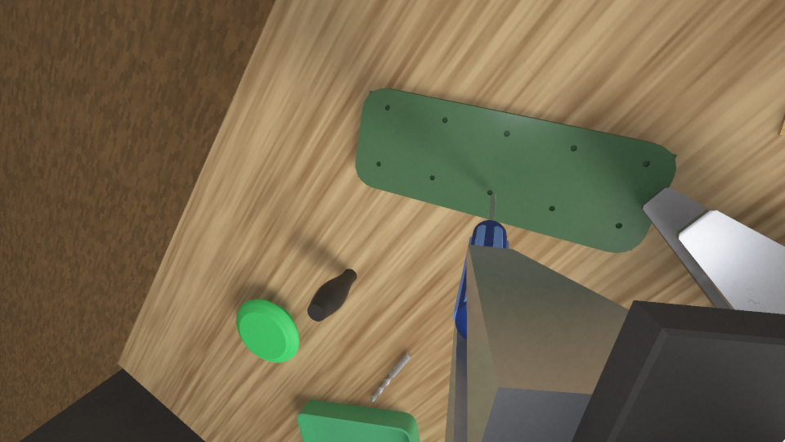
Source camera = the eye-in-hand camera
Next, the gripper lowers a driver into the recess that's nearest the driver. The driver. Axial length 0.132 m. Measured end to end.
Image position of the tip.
[493, 195]
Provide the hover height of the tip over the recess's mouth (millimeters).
6.2
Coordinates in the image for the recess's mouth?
[489, 192]
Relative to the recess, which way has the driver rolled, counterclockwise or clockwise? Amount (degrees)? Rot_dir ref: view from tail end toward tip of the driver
Hard to tell from this view: probably between 23° clockwise and 23° counterclockwise. I'd look again from closer, or from another side.
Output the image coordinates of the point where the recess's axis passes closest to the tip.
[488, 195]
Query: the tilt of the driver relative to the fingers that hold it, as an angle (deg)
17
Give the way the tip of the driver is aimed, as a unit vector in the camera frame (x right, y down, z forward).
[0.27, -0.35, 0.90]
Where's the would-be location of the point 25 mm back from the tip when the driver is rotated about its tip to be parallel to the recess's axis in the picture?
[489, 208]
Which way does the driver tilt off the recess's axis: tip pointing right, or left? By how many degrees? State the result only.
3° left
